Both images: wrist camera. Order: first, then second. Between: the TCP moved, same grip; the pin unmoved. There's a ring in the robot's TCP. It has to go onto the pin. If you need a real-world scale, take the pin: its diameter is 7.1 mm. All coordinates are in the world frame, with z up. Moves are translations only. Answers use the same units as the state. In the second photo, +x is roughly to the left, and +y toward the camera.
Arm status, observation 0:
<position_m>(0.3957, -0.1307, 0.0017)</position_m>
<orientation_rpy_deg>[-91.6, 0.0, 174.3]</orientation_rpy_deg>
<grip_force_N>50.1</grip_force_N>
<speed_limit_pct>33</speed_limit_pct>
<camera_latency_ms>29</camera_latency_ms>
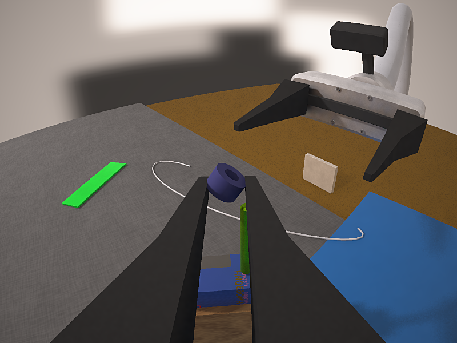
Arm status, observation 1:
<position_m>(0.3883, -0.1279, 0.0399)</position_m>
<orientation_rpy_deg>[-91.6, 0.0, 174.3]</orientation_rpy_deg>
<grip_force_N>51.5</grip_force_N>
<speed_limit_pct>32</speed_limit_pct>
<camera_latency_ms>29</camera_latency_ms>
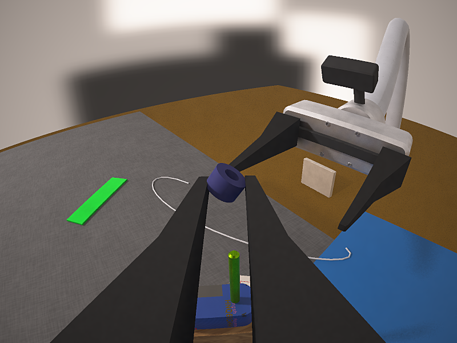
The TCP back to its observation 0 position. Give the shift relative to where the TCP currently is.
(0.0074, -0.0028, -0.0382)
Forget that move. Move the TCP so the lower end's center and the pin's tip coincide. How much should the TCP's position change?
(-0.0058, 0.0026, -0.0452)
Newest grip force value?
51.5 N
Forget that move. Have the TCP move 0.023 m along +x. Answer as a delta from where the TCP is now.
(0.0230, 0.0000, 0.0000)
